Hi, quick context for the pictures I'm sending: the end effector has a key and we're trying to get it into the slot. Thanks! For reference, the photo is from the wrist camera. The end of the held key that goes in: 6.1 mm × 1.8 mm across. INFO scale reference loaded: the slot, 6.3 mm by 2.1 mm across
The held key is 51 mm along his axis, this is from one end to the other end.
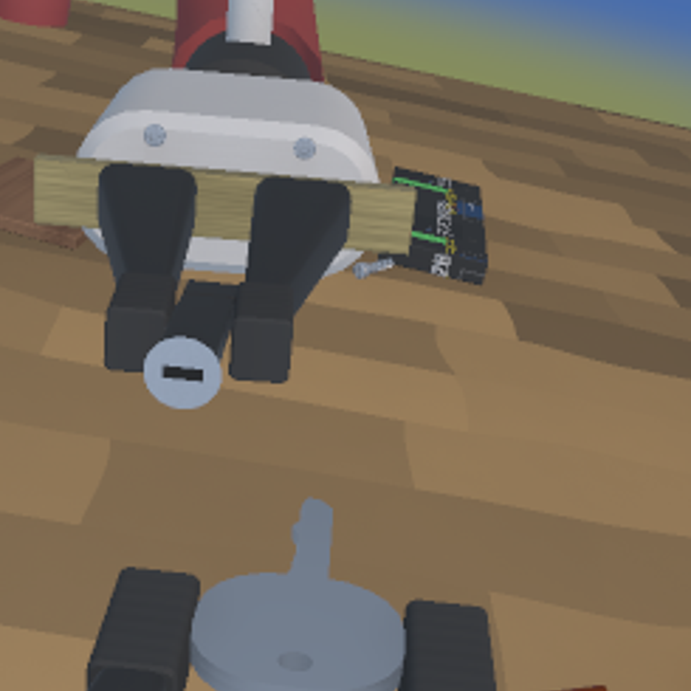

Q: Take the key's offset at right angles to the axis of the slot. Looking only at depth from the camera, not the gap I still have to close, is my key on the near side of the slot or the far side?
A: It's on the far side.
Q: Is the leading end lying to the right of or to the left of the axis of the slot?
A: right
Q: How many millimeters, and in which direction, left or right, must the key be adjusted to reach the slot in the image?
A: 24.0 mm, left
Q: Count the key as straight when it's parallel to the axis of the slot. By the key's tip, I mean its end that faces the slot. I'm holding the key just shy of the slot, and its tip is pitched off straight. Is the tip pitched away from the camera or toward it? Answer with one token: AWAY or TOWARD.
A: AWAY
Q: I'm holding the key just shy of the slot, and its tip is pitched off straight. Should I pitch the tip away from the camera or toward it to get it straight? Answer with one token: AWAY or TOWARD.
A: TOWARD
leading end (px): (313, 504)
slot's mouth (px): (182, 373)
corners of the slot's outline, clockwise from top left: (162, 365), (203, 369), (202, 381), (161, 377)
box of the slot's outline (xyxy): [161, 365, 203, 381]
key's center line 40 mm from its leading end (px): (297, 646)
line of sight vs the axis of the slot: 26.7 degrees
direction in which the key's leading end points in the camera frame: [0.04, -0.21, 0.98]
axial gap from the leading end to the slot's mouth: 6.8 mm
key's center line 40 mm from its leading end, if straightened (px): (294, 681)
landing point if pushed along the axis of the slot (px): (315, 481)
